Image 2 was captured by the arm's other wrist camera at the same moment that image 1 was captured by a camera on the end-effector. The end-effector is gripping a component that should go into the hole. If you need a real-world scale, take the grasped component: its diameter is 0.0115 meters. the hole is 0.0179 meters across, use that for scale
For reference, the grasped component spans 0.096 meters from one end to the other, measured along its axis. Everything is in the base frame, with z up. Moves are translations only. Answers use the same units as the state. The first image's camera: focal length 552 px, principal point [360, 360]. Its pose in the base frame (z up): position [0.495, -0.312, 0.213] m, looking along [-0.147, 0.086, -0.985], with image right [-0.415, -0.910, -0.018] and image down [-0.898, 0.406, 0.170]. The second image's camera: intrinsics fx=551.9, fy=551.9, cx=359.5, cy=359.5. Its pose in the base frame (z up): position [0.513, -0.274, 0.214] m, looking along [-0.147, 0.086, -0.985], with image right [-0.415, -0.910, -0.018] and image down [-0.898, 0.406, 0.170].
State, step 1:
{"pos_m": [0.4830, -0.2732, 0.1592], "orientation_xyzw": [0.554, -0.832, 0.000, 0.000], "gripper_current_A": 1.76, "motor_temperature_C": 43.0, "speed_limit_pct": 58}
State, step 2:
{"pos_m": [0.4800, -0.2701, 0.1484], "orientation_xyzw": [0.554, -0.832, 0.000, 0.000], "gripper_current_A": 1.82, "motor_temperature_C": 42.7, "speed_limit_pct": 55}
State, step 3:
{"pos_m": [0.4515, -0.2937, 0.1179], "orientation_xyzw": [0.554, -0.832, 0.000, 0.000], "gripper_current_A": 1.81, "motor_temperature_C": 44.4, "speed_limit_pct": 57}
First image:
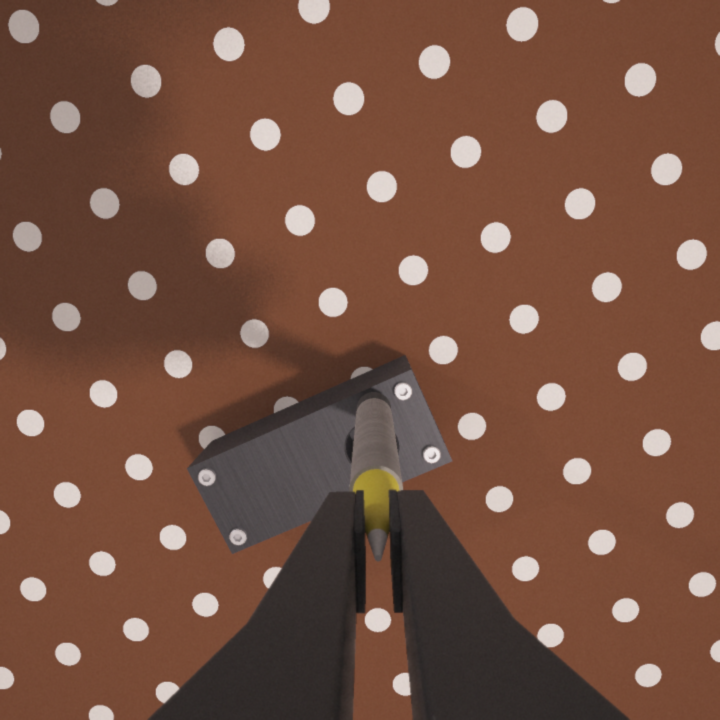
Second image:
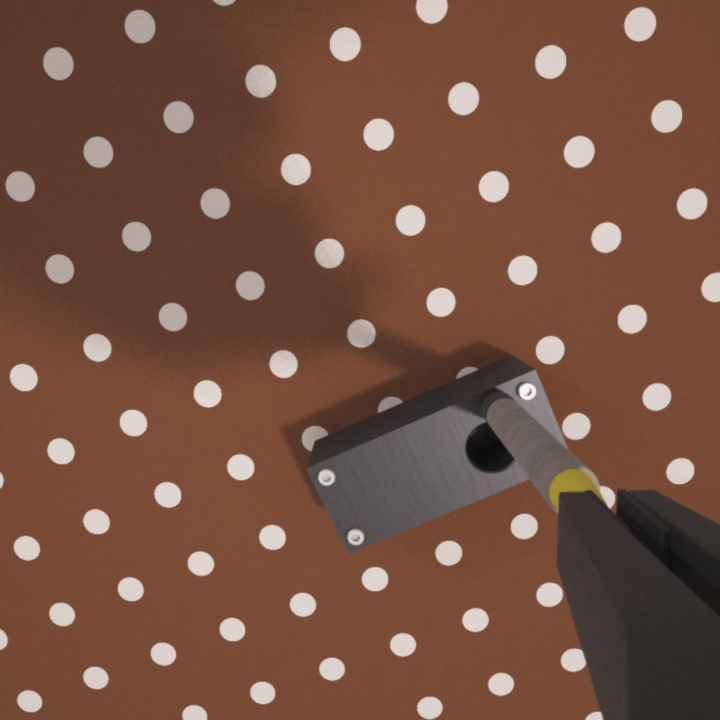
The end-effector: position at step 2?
[0.4800, -0.2701, 0.1484]
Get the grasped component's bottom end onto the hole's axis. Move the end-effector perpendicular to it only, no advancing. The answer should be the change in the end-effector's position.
[-0.0131, 0.0067, 0.0000]
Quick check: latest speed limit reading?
57%
